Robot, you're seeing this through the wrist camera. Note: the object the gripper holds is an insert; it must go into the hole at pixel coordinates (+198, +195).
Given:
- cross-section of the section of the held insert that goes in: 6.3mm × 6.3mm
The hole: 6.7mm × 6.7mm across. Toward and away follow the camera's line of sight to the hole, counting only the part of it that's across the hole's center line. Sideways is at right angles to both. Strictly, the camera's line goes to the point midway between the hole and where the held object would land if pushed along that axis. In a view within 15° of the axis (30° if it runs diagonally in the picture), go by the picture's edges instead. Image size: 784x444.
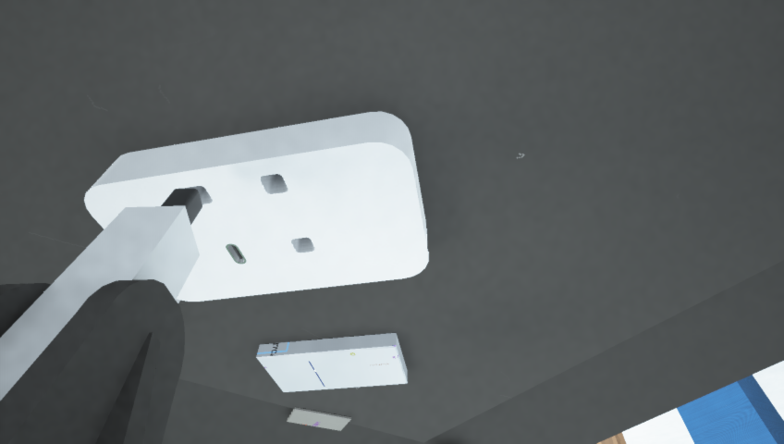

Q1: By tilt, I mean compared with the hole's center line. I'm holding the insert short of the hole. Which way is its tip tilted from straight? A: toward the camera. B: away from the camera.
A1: B

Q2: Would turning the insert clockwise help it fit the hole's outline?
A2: No.

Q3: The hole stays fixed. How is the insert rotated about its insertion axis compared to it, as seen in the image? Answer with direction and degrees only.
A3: clockwise 12 degrees

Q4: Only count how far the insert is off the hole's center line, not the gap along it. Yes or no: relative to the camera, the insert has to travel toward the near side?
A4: No

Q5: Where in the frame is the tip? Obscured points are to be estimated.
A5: (188, 198)

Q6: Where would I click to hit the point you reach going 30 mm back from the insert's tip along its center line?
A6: (134, 273)

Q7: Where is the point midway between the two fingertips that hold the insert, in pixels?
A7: (110, 297)

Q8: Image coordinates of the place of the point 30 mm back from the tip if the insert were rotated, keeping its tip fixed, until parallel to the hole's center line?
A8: (131, 293)

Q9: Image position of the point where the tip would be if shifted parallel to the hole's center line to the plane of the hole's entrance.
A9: (205, 169)

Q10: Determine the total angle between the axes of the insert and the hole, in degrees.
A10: 11°
